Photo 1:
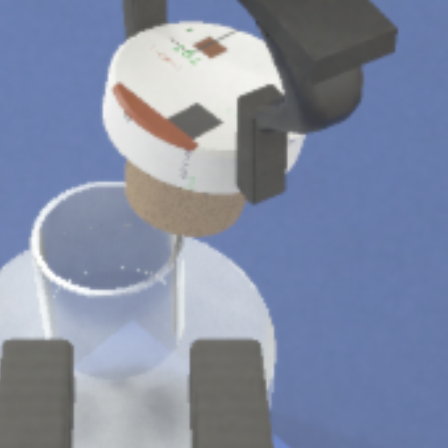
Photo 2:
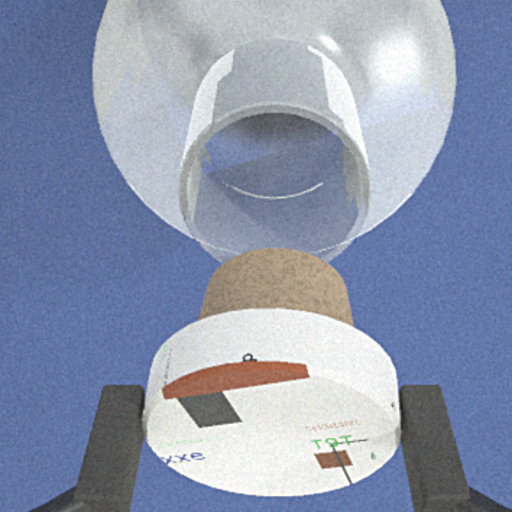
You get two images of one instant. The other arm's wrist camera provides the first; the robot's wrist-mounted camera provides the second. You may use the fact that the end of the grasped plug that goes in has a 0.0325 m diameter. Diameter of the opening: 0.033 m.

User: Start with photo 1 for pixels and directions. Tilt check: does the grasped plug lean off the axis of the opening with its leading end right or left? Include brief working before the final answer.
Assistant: Leading end at x=184, y=193
30 mm back along its center line: x=209, y=96
If it were straight, that would be at x=183, y=100
The difference has a component of 26.6 px right
At about 4.53 px/mm, that's 26.6 / 4.53 = 5.9 mm
Its back end leans asin(5.9 / 30) = 11° that way, so its leading end points left
So: Left
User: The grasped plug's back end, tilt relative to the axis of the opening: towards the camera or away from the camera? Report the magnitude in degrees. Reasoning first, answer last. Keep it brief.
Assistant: If it were straight, the grasped plug would be seen about 43° from end-on
It's seen about 47° from end-on
Its back end leans 47 - 43 = 4° away from the camera, so its leading end points towards the camera
So: 4° away
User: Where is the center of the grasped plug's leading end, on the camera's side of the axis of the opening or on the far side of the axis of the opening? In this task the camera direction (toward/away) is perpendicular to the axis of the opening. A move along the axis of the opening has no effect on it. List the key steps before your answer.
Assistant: Photo 1: leading end at x=184, y=193, opening at x=106, y=235
Photo 2: leading end at x=277, y=298, opening at x=274, y=198
Let g be the gap along the axis, d the offset away from photo 1's camera, and s the offset to the right in photo 1
s ≈ 18.9 mm
In photo 1 it looks 8.5 mm out along the axis: 0.66 g + 0.75 d - 0.04 s = 8.5
In photo 2 it looks 0.4 mm across the axis (right is positive): 0.91 d - 0.42 s = 0.4
Solving: g = 3.6 mm, d = 9.2 mm
So: Far side
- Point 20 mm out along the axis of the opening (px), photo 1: x=101, y=177
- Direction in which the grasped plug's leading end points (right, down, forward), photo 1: [-0.15, 0.65, 0.74]
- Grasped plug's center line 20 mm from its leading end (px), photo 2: x=273, y=378
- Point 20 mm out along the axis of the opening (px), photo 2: x=275, y=257
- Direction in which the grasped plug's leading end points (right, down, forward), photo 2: [0.04, -0.80, 0.60]
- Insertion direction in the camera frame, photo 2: [0.00, -0.67, 0.74]
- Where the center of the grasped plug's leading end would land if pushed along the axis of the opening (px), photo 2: x=276, y=288
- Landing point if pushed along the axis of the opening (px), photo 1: x=184, y=203
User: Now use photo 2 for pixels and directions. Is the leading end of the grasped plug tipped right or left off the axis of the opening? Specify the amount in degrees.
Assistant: 2° right
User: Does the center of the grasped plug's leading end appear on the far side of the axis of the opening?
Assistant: Yes
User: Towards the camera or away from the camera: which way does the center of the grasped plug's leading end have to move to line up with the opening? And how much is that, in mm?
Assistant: 21.1 mm towards
